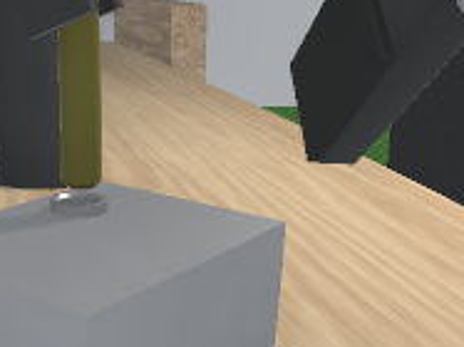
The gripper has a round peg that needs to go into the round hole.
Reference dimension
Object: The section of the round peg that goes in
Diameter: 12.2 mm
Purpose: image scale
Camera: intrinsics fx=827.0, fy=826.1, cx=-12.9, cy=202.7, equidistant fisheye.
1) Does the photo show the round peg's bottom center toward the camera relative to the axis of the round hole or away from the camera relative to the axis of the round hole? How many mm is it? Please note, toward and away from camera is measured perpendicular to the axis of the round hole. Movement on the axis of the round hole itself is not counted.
Hard to tell from this view: somewhere between 9.0 mm toward and 3.0 mm away. A closer look or another angle would help.
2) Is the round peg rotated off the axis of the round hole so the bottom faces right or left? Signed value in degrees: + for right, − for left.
0.5
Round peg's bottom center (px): (81, 186)
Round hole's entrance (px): (78, 198)
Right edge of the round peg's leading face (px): (95, 186)
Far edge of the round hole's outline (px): (78, 193)
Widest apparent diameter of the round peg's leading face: 27 px
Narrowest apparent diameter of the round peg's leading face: 7 px
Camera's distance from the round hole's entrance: 24.8 cm
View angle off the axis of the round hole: 74.2°
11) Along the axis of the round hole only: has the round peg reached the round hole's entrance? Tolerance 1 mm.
No
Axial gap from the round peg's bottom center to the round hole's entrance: 4.4 mm
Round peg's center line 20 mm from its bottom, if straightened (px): (81, 120)
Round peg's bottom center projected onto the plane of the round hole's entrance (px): (81, 200)
